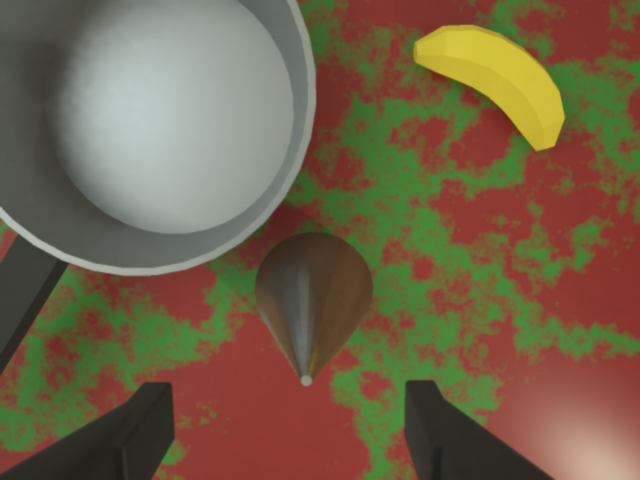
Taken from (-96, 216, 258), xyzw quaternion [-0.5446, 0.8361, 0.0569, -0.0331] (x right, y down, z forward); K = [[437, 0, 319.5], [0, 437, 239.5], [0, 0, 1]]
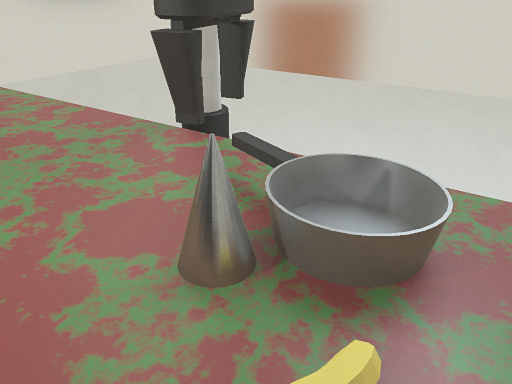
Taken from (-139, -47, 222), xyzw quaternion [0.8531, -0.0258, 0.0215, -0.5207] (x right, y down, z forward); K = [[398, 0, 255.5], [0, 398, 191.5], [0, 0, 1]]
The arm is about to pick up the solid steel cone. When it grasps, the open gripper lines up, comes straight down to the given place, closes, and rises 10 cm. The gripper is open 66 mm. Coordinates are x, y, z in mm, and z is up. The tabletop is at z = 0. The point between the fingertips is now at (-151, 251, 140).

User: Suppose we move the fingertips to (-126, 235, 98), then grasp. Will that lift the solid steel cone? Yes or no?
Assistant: No
